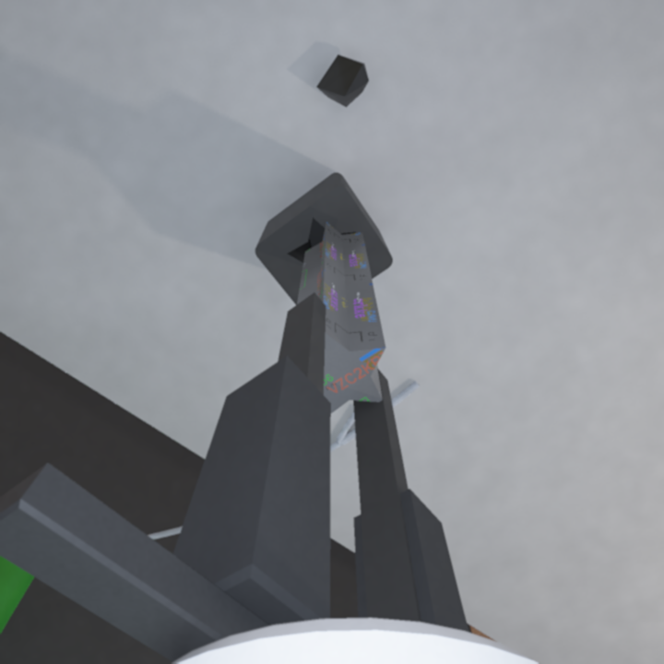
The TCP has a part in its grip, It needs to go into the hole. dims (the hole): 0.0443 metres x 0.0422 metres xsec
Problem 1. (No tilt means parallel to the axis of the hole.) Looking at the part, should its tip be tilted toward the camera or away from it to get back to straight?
away
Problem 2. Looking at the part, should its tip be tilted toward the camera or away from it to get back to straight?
away
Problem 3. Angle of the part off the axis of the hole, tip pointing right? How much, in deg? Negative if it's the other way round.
1
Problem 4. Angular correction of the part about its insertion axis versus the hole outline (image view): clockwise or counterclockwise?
clockwise
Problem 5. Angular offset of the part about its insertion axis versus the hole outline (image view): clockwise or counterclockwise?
counterclockwise
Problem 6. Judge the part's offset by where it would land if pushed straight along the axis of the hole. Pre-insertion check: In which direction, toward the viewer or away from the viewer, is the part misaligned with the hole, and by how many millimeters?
Toward the viewer, 3.3 mm
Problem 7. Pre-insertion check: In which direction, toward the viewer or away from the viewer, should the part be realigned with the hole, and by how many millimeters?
Away from the viewer, 3.3 mm
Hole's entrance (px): (324, 253)
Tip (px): (336, 251)
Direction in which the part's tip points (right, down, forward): [0.00, -0.46, 0.89]
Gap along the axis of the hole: 7.7 mm
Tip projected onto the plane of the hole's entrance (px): (336, 247)
